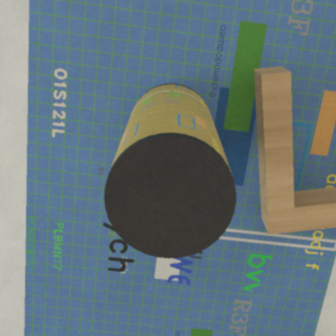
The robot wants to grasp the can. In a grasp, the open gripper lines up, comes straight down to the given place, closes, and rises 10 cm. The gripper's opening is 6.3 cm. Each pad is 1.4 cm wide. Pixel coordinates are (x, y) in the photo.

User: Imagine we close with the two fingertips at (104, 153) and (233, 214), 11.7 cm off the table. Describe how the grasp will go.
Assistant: It's held firmly, and lifts cleanly.
